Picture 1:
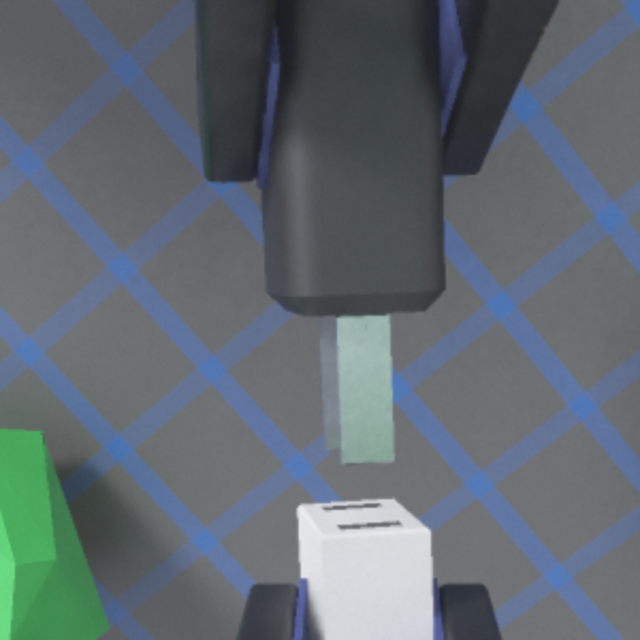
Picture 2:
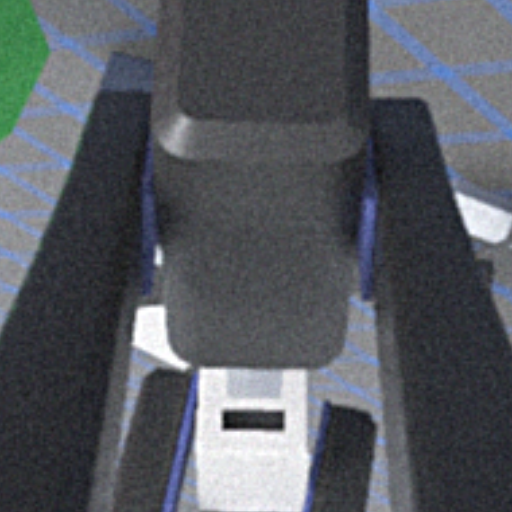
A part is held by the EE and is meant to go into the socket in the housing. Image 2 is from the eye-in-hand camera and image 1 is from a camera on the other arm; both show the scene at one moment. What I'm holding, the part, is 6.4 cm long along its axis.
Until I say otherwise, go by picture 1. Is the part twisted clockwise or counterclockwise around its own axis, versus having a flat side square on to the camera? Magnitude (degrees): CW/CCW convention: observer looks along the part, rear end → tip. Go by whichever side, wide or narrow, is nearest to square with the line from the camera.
Counterclockwise, 10°

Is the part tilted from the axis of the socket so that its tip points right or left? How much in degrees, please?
0°

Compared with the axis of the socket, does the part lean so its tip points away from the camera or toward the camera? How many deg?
0°

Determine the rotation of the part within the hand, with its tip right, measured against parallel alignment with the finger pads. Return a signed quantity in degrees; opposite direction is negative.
0

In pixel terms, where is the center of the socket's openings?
[360, 515]

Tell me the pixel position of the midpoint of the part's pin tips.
[358, 456]

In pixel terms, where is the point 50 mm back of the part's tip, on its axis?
[342, 33]

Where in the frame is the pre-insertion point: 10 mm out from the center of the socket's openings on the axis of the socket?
[357, 436]

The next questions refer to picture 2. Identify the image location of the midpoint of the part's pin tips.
[255, 343]

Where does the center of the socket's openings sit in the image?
[254, 370]

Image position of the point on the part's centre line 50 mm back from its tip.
[261, 111]

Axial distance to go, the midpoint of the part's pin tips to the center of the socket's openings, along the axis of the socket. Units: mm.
7 mm

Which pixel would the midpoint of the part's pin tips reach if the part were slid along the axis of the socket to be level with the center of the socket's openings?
[254, 370]

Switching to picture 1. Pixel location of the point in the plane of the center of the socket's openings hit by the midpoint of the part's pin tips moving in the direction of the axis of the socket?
[360, 515]

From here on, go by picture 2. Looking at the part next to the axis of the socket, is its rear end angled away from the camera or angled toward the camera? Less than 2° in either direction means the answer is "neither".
neither
